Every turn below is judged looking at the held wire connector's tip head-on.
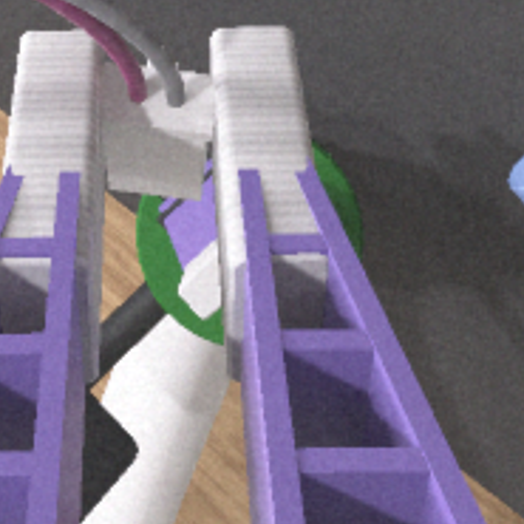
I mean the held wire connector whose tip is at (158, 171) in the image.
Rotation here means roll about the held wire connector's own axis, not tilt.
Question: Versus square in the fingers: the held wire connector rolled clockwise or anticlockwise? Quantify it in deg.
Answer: 9° anticlockwise
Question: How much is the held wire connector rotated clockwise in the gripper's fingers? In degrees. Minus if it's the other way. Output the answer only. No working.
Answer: -9
